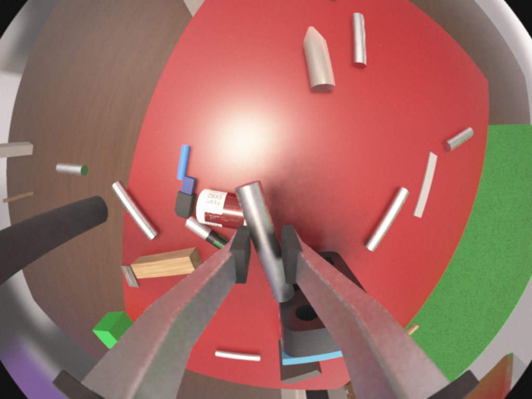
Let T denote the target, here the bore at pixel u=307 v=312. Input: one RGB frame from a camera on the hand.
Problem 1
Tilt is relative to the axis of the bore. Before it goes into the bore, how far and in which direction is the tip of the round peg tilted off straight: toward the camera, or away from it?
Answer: 2.2° away from the camera
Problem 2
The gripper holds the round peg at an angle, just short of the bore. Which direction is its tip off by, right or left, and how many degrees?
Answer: Right, 12.8 degrees
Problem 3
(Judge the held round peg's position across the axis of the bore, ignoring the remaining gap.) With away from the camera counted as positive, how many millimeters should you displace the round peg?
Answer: -15.6 mm
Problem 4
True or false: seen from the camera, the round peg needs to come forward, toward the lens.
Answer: True
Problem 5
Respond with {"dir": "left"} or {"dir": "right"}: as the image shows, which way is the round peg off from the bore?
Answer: {"dir": "left"}
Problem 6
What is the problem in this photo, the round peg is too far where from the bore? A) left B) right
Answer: A
